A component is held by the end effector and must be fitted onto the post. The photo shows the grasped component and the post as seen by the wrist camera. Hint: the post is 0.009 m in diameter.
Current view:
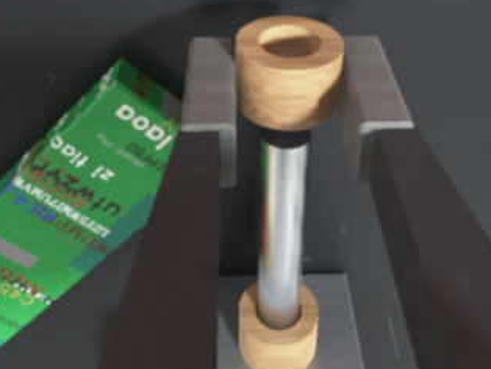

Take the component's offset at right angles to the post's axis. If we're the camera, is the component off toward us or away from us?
toward us

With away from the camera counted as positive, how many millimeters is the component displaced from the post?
-1.7 mm
